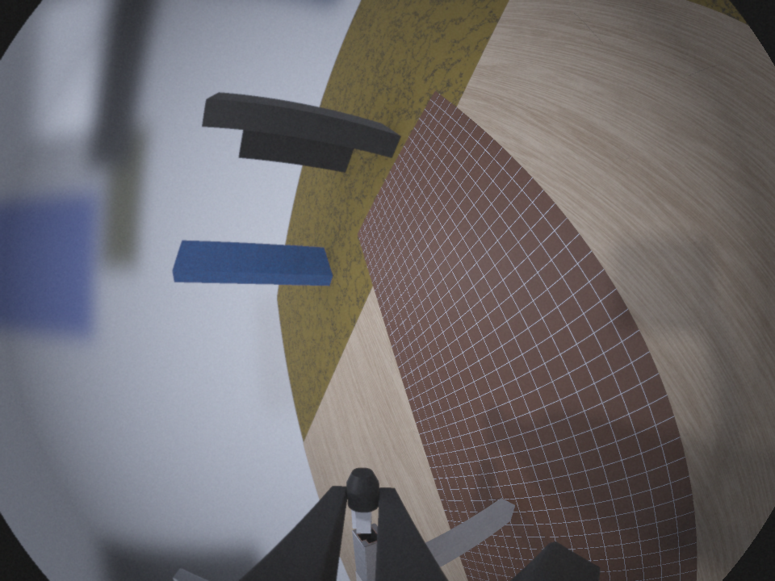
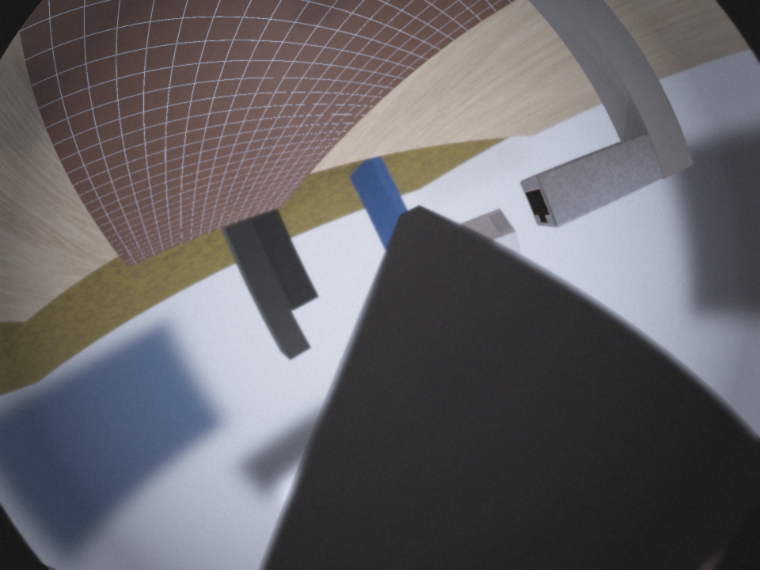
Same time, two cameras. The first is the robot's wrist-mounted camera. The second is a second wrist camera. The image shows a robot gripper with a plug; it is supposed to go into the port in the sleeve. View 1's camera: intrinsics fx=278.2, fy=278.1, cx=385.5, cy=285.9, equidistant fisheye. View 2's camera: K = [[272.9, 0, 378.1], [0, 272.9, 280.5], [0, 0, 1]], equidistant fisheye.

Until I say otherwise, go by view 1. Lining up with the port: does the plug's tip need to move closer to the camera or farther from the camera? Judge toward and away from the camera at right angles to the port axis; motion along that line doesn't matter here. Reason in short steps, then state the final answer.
View 1: tip at (364, 526), port at (369, 534)
View 2: tip at (510, 229), port at (536, 202)
Let g be the gap along the axis, d the offset away from view 1's camera, and s the offset to the right in view 1
s ≈ -2.3 mm
In view 1 it looks 4.5 mm out along the axis: 0.66 g + 0.75 d + 0.01 s = 4.5
In view 2 it looks 9.1 mm out along the axis: 0.94 g + 0.3 d - 0.18 s = 9.1
Solving: g = 10.2 mm, d = -2.9 mm
Answer: farther
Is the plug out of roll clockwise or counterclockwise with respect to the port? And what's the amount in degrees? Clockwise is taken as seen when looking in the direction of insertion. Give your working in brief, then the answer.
Across its tip, its midline runs from (355, 525) to (373, 526)
Matched to the port, that would run from (356, 528) to (372, 523)
So it's rolled about 30° clockwise
Answer: clockwise, 30°
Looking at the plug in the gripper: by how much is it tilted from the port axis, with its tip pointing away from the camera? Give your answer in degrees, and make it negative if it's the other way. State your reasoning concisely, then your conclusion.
If it were straight, the plug would be seen about 43° from end-on
It's seen about 47° from end-on
Its back end leans 47 - 43 = 4° farther from the camera, so its tip points closer to the camera
Answer: -4
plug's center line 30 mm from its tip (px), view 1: (362, 480)
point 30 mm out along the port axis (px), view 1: (367, 495)
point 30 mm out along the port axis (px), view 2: (435, 247)
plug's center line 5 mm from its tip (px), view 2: (492, 235)
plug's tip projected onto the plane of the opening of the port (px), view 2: (543, 214)
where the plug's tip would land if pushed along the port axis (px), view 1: (365, 538)
